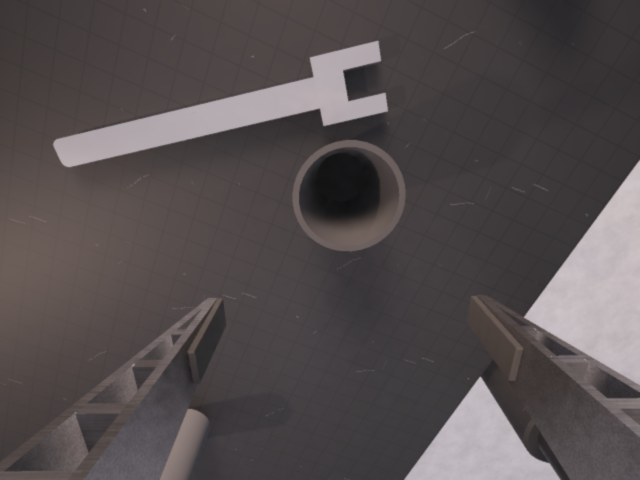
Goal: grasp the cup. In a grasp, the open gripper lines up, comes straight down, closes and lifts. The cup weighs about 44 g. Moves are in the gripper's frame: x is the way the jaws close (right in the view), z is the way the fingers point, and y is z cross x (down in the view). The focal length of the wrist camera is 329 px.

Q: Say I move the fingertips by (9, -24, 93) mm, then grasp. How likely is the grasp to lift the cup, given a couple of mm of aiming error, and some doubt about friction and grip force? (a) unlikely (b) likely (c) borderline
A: b
